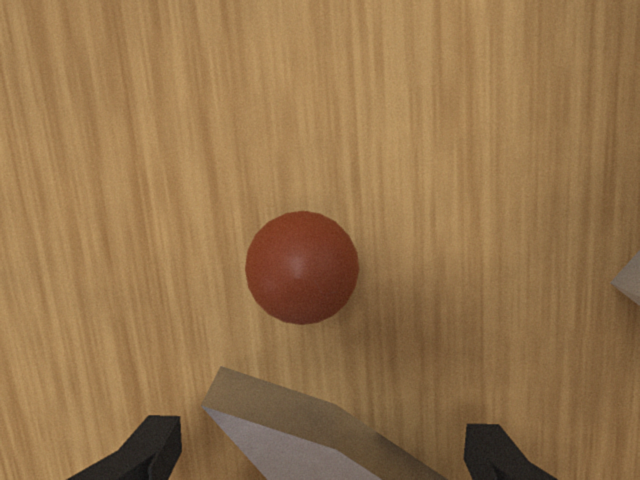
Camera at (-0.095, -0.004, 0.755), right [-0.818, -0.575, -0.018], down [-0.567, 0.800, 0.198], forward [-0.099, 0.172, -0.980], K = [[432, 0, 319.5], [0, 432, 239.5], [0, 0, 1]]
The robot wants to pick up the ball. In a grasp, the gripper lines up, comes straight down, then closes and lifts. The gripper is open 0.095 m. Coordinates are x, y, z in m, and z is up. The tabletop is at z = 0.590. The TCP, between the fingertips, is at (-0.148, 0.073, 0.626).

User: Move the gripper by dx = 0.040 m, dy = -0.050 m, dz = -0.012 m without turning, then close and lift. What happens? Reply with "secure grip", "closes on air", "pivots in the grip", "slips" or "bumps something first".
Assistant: secure grip
